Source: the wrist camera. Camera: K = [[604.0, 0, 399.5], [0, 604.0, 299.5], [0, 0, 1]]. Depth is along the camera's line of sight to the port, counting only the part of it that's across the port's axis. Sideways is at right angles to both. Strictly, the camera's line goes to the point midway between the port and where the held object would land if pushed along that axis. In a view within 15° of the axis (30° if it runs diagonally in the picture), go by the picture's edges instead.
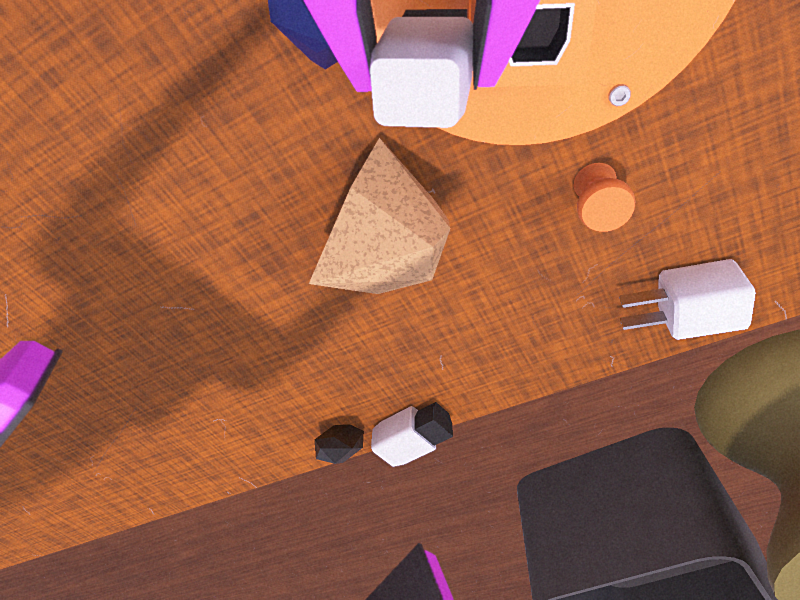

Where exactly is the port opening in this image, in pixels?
(536, 35)

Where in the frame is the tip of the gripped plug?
(436, 35)

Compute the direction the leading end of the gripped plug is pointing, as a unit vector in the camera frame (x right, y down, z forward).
[0.17, -0.66, 0.74]

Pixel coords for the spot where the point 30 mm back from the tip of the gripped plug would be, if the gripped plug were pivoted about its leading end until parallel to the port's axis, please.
(439, 72)

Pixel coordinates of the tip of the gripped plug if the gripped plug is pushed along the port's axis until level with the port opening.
(436, 34)

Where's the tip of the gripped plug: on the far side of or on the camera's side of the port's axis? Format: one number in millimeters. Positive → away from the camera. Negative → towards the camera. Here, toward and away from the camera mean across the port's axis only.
-10

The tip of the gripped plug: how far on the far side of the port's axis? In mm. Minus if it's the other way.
-10

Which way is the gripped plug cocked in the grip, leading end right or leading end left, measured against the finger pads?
right

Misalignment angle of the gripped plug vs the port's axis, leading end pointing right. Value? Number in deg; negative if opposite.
+8.6

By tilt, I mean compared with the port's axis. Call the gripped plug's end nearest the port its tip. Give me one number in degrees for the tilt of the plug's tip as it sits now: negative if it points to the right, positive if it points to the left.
-8.6°
